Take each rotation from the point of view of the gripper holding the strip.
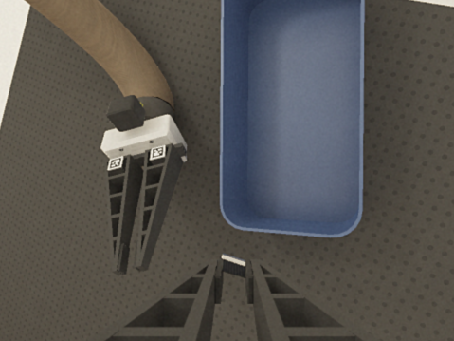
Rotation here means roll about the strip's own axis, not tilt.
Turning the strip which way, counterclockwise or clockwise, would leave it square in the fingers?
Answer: Counterclockwise

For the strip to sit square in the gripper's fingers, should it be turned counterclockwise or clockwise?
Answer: Counterclockwise
